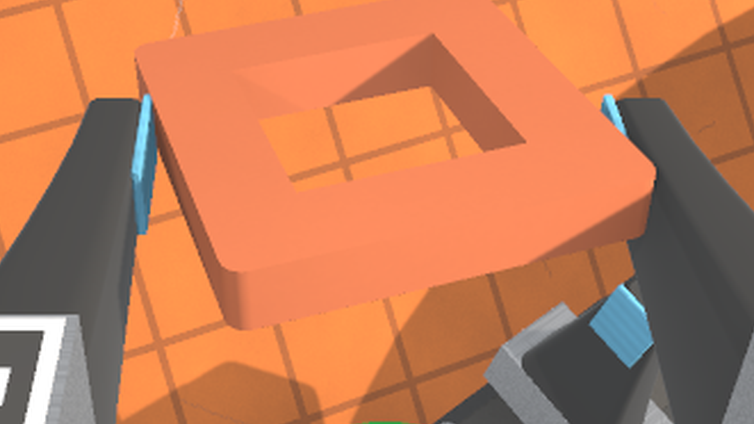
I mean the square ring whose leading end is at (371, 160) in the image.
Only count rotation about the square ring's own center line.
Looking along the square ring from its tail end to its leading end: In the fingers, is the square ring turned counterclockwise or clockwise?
Counterclockwise
